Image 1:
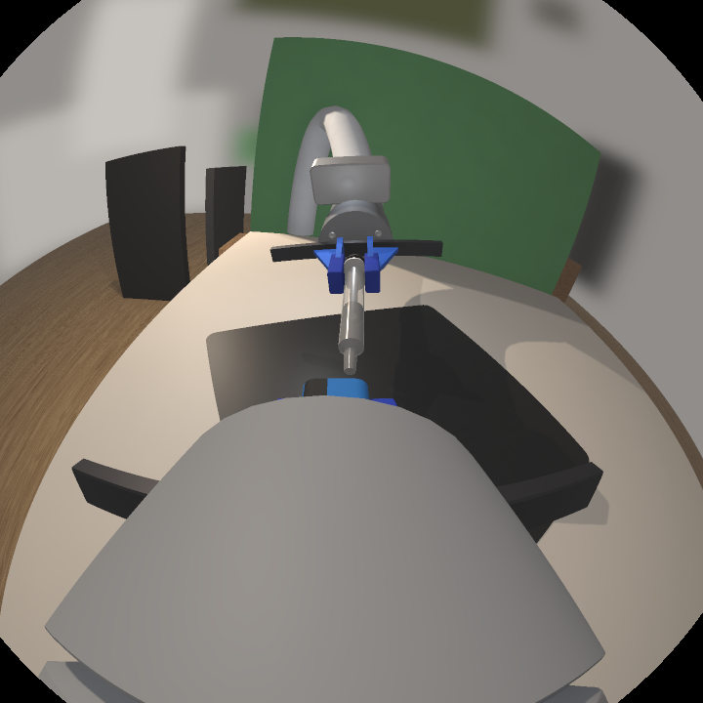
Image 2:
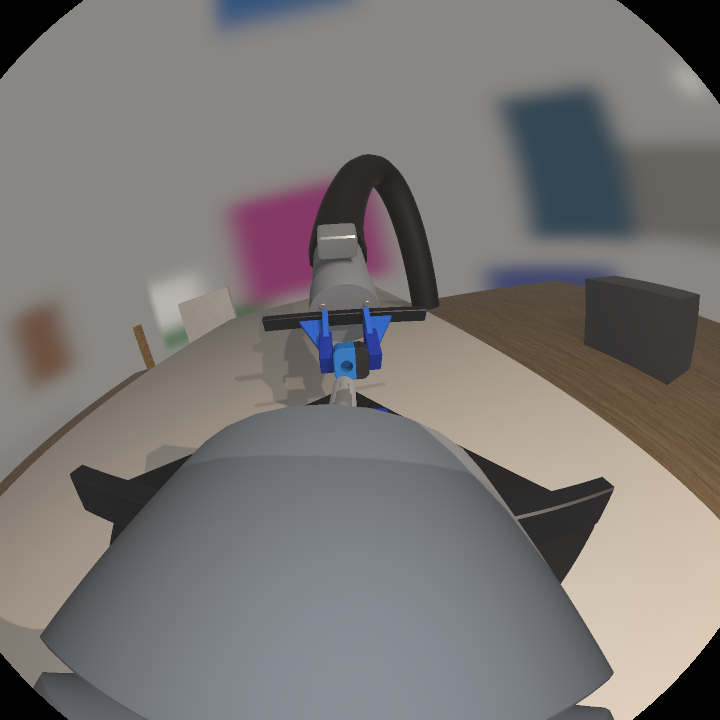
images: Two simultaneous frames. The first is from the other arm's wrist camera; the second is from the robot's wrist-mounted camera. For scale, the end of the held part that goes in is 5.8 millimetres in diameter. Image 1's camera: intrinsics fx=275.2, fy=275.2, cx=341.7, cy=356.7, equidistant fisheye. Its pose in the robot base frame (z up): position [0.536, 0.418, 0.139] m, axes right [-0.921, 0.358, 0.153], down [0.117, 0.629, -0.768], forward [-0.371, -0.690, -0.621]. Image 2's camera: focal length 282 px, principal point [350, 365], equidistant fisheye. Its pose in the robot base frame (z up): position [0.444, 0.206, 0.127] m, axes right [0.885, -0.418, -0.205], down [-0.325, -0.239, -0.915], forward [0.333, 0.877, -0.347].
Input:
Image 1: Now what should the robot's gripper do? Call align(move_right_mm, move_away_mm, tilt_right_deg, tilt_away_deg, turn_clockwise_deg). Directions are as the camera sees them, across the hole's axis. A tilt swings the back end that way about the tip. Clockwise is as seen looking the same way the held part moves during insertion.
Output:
align(-2.3, -1.8, -4, 7, 0)
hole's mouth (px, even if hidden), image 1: [344, 400]
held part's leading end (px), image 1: [349, 371]
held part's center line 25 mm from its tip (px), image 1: [352, 331]
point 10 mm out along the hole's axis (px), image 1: [344, 380]
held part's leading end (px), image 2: [344, 379]
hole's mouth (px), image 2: [346, 366]
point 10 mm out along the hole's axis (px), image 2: [347, 372]
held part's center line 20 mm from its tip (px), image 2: [343, 390]
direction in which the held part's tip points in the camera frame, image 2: [0.00, -0.22, 0.98]
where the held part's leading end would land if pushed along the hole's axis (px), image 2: [343, 369]
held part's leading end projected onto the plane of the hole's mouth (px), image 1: [350, 403]
